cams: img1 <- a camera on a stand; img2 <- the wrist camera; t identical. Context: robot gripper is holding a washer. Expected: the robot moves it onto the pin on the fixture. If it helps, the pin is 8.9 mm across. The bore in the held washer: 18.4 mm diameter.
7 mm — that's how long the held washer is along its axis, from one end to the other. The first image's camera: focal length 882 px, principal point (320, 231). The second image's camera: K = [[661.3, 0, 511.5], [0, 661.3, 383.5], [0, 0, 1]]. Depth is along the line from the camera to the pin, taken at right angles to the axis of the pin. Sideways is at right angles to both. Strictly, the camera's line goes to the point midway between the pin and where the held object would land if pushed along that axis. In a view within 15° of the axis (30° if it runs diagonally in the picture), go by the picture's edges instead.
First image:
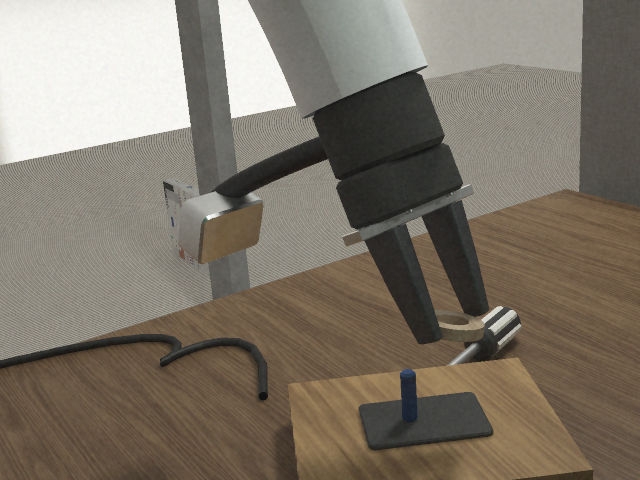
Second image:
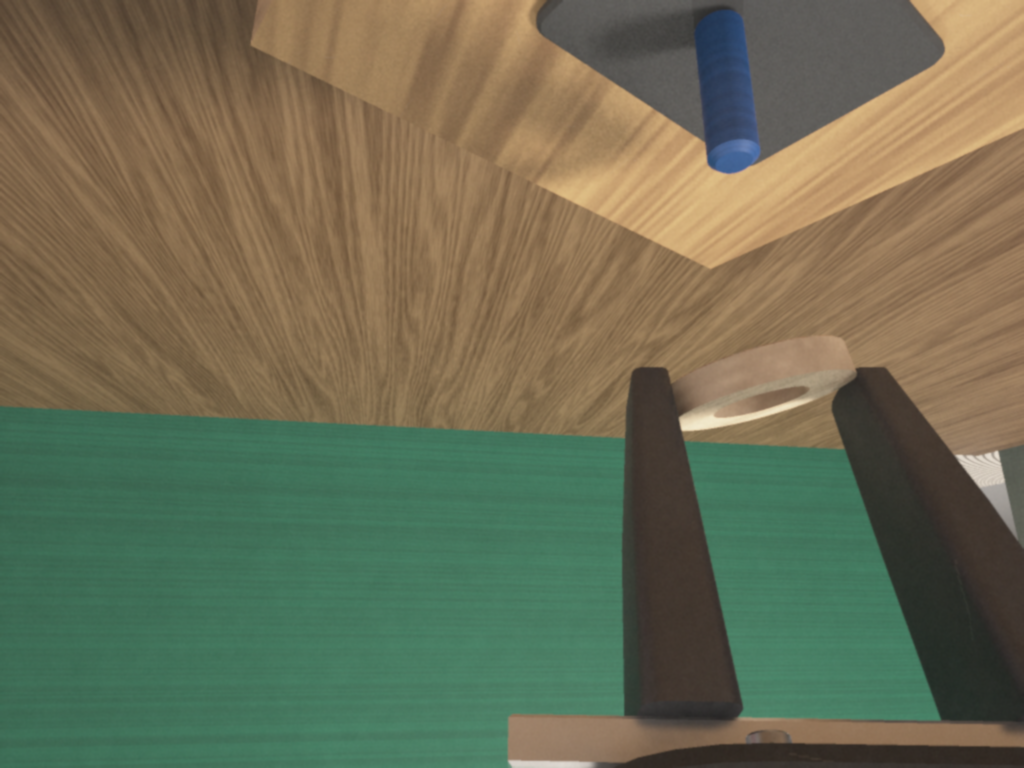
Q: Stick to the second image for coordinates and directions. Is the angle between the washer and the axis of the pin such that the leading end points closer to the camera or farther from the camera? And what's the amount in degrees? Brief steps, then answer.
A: Leading end at (750, 371)
10 mm back along its center line: (766, 419)
If it were straight, that would be at (755, 420)
The difference has a component of 1.3 px farther from the camera
At about 1.31 px/mm, that's 1.3 / 1.31 = 1.0 mm
Its tail end leans asin(1.0 / 10) = 6° that way, so its leading end points closer to the camera
So: Closer, 6 deg
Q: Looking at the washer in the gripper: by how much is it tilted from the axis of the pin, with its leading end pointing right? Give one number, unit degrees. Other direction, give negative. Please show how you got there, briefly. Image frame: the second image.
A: Leading end at (750, 371)
10 mm back along its center line: (766, 419)
If it were straight, that would be at (755, 420)
The difference has a component of 10.9 px right
At about 5.54 px/mm, that's 10.9 / 5.54 = 2.0 mm
Its tail end leans asin(2.0 / 10) = 12° that way, so its leading end points left
So: -12
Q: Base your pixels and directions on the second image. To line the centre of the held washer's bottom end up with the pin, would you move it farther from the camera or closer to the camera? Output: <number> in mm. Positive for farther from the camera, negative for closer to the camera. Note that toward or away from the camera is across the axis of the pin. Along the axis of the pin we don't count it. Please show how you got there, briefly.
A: The second image: leading end at (750, 371), pin at (733, 162)
The first image: leading end at (450, 331), pin at (407, 371)
Let g be the gap along the axis, d the offset away from the second image's camera, and s the offset to the right in the second image
s ≈ -1.3 mm
In the second image it looks 39.5 mm out along the axis: 0.82 g + 0.58 d = 39.5
In the first image it looks 24.3 mm across the axis (right is positive): 0.93 d + 0.37 s = 24.3
Solving: g = 29.3 mm, d = 26.6 mm
So: -26.6
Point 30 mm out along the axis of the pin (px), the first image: (405, 323)
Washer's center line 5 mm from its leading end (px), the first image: (451, 322)
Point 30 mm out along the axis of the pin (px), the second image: (752, 320)
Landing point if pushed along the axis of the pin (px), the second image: (735, 239)
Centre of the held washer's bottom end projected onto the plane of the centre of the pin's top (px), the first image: (452, 379)
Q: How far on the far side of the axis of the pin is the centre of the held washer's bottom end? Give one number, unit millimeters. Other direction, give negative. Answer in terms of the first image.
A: -10.5
